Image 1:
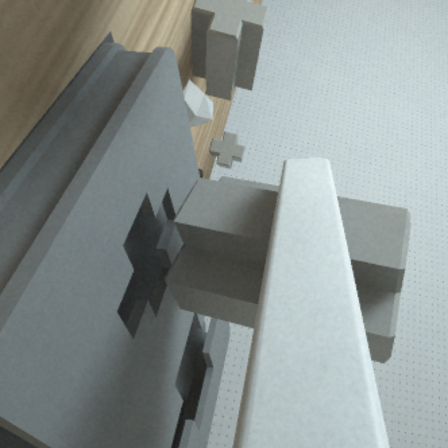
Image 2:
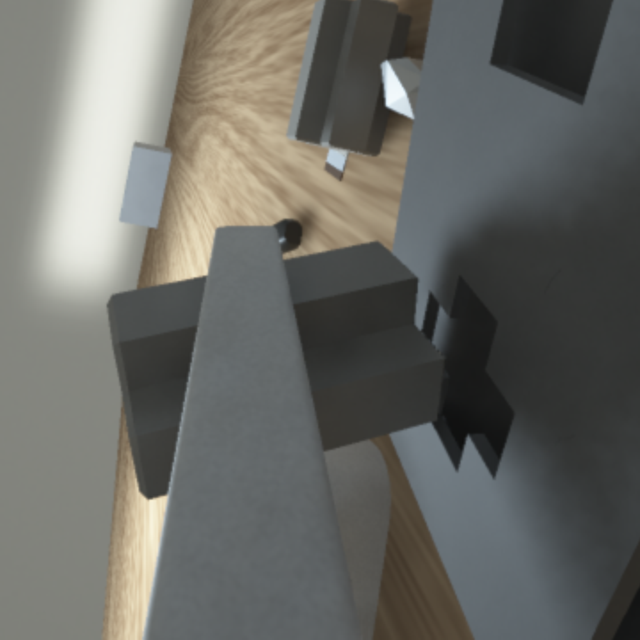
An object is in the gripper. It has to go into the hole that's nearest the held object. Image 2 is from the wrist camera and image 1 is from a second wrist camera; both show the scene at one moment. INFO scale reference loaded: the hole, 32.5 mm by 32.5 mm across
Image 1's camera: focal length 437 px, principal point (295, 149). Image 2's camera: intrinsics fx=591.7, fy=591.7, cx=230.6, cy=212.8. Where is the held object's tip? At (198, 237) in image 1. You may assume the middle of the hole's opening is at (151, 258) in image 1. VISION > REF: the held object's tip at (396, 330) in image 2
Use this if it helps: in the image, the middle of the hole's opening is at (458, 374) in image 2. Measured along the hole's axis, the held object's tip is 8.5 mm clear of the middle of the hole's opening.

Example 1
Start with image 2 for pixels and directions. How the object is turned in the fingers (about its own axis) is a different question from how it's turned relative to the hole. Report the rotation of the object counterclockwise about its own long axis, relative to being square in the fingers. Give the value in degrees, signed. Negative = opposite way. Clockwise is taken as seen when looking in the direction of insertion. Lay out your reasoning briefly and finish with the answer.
Across its tip, its midline runs from (392, 391) to (401, 262)
Square in the fingers, that would run from (386, 383) to (408, 269)
So it's rolled about 9° counterclockwise
Final answer: +9
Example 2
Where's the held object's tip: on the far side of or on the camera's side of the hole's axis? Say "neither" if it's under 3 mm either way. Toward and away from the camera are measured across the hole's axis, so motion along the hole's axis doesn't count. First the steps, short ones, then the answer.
Image 2: tip at (396, 330), hole at (458, 374)
Image 1: tip at (198, 237), hole at (151, 258)
Let g be the gap along the axis, d the offset away from image 2's camera, and s the offset downward in image 2
s ≈ -8.0 mm
In image 2 it looks 9.6 mm out along the axis: 0.91 g + 0.42 d + 0.02 s = 9.6
In image 1 it looks -6.2 mm across the axis (down is positive): -0.98 d + 0.18 s = -6.2
Solving: g = 8.5 mm, d = 4.9 mm
Final answer: far side
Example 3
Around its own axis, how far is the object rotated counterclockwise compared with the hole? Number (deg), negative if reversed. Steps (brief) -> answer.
Across its tip, its midline runs from (392, 391) to (401, 262)
Matched to the hole, that would run from (392, 391) to (401, 262)
So it's rolled about 0°
Final answer: 0
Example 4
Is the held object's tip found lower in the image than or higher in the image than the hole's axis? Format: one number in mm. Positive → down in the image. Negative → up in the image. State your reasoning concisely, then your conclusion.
Tip at (396, 330), hole at (458, 374)
Gap along the axis ≈ 8.5 mm
Pushed straight in, it lands at (441, 329)
Its miss has a component of 45.7 px up in the image
Scale that way ≈ 5.74 px/mm
Offset = 45.7 / 5.74 = 8.0 mm
Final answer: -8.0
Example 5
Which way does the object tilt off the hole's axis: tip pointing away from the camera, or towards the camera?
away
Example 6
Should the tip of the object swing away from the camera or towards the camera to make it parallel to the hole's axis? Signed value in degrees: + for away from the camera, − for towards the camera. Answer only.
-5
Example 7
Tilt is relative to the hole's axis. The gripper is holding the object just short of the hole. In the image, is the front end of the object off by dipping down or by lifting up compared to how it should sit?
up
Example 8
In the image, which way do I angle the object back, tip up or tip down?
Tip down
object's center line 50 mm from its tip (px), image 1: (399, 281)
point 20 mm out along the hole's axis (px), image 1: (235, 267)
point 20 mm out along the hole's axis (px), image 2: (345, 378)
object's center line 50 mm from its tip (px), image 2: (125, 395)
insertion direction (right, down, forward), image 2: [1.00, -0.01, 0.08]
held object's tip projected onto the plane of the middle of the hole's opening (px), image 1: (165, 234)
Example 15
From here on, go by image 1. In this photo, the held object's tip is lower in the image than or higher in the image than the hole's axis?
higher
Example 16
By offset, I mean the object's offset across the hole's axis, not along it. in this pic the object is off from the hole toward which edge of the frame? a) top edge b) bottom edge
a
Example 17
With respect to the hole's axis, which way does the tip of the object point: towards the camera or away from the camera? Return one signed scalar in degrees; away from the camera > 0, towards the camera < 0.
+10
